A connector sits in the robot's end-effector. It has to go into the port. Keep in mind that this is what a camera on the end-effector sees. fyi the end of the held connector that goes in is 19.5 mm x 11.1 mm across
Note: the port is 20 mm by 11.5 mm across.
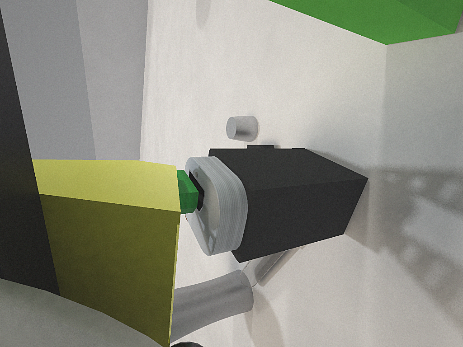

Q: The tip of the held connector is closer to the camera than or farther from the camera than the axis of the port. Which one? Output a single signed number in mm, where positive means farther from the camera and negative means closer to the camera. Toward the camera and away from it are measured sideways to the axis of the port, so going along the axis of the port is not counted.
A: -3.8

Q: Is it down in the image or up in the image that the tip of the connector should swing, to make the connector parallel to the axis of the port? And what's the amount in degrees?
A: 0°
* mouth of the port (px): (195, 191)
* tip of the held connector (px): (189, 191)
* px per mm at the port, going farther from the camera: 0.7
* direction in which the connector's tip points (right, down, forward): [0.89, -0.05, 0.46]
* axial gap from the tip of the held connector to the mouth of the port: 3.6 mm
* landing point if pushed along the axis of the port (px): (198, 191)
